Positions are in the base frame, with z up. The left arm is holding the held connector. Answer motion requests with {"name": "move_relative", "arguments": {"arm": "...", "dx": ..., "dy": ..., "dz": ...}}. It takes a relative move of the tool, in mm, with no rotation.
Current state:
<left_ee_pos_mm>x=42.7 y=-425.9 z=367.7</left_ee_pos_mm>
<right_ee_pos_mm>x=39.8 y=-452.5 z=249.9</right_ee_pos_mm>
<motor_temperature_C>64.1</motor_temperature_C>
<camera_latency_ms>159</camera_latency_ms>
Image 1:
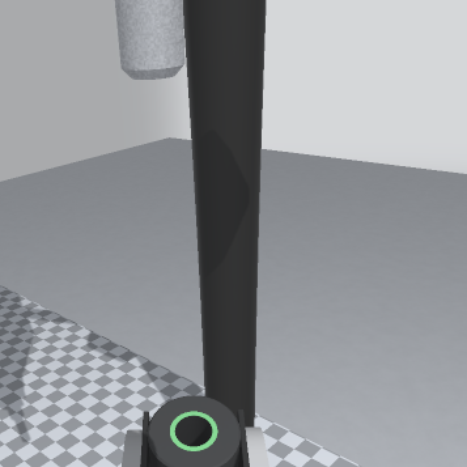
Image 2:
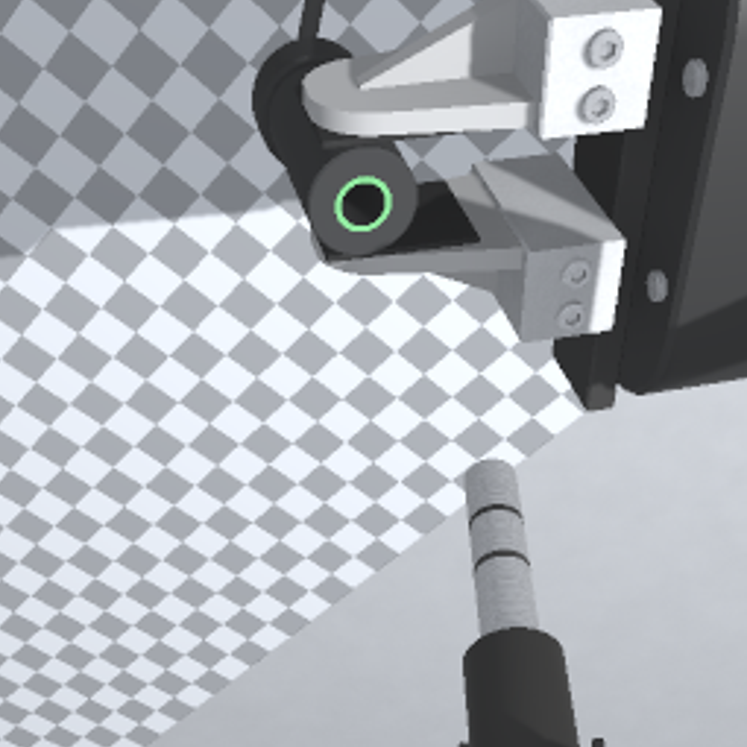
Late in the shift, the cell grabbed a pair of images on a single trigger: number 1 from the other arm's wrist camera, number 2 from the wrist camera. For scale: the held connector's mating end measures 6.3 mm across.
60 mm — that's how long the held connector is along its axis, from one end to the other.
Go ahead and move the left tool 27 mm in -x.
{"name": "move_relative", "arguments": {"arm": "left", "dx": -27.0, "dy": 0.0, "dz": 0.0}}
